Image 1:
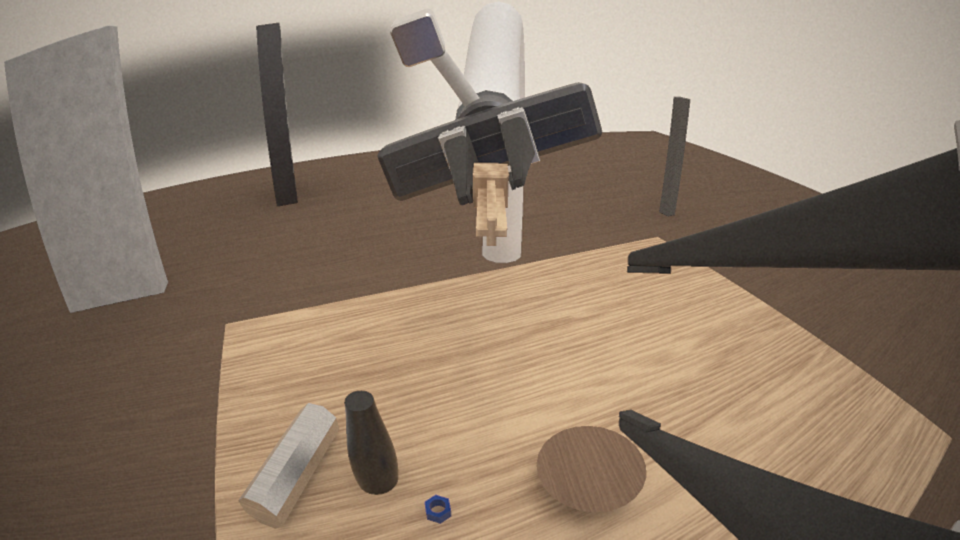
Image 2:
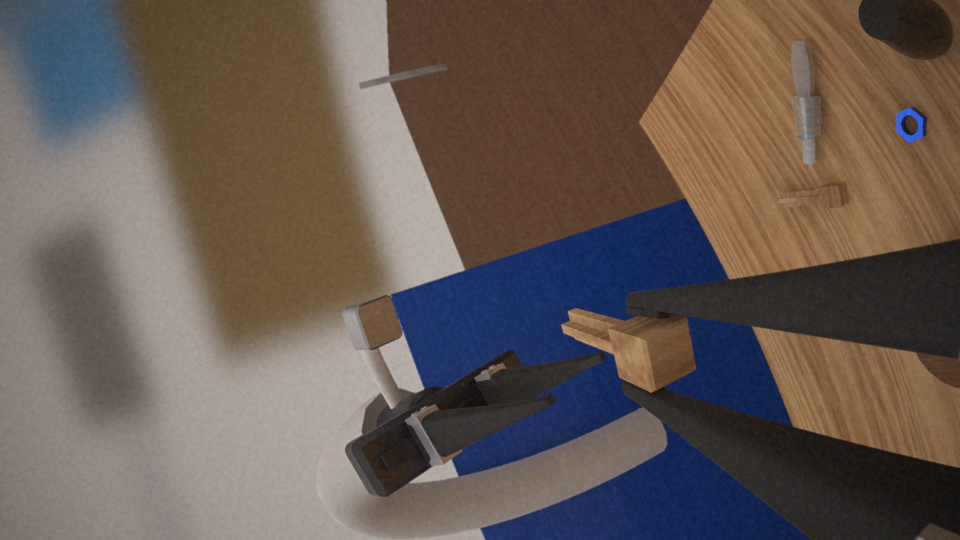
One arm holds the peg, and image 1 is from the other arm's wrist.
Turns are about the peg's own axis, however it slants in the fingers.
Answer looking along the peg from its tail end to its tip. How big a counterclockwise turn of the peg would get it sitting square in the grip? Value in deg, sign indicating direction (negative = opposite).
-19
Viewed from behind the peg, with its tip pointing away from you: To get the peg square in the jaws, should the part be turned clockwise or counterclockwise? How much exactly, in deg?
clockwise, 19°
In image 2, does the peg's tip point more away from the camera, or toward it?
away
